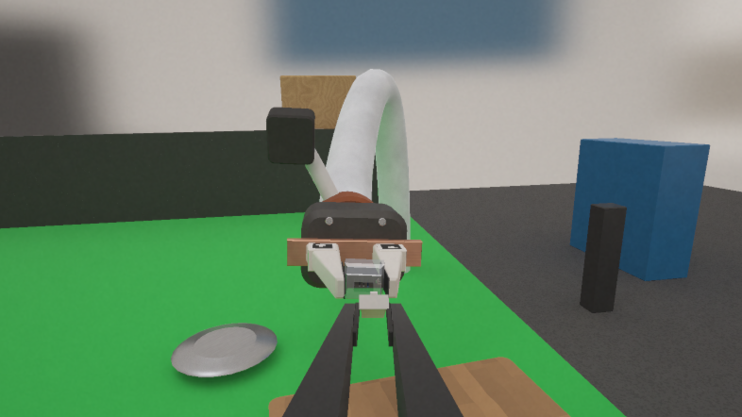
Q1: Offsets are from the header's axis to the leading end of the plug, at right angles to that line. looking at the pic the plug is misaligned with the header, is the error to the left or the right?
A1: to the right

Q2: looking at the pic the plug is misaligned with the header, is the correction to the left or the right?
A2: to the left

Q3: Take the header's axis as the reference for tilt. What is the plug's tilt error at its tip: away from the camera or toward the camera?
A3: The tip is off by 30° away from the camera.

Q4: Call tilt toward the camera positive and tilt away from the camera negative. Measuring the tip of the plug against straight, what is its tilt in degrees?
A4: -30°

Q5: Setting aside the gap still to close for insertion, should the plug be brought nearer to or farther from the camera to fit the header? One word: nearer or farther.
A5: nearer
